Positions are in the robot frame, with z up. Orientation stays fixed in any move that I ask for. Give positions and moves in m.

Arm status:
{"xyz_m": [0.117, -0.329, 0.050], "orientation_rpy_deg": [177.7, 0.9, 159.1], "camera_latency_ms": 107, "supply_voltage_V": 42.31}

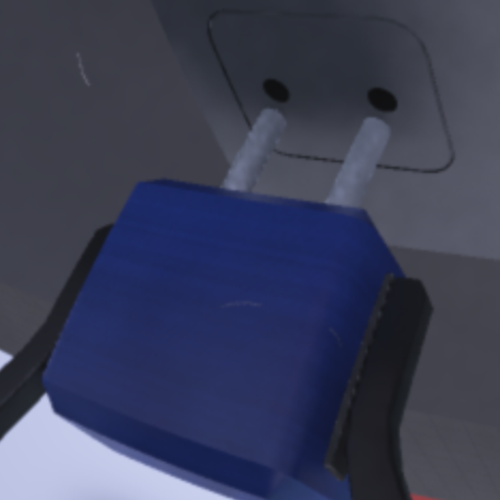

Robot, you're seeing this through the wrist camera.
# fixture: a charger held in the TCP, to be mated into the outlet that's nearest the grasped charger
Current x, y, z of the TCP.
[0.117, -0.329, 0.050]
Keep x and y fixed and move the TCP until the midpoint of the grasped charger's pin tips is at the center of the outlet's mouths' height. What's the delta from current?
[0.000, 0.000, -0.003]
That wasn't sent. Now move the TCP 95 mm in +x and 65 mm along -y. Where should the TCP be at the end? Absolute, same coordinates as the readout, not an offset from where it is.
[0.212, -0.394, 0.050]
